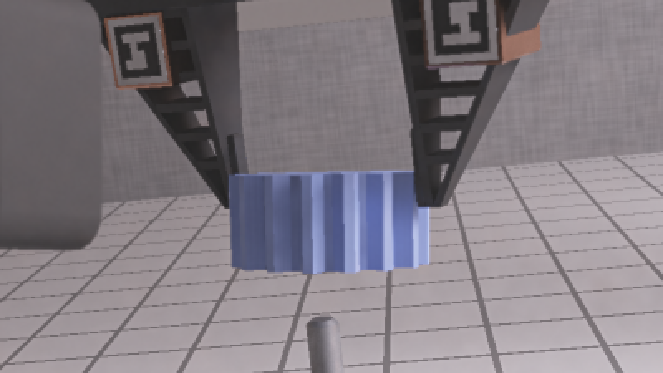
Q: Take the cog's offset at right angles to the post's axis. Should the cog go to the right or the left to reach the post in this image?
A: The left

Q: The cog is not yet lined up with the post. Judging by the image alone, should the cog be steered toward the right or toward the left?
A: Toward the left

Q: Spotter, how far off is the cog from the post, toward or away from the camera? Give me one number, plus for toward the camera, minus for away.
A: -5 mm

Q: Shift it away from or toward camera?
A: Toward

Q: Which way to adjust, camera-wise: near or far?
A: Near.

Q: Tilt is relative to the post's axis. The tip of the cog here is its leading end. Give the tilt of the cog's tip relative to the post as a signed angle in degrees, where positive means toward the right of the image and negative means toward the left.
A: -5°

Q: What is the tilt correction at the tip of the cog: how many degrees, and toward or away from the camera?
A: 7° away from the camera

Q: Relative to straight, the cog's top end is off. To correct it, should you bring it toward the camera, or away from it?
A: toward

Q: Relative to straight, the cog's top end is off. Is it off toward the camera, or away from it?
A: away
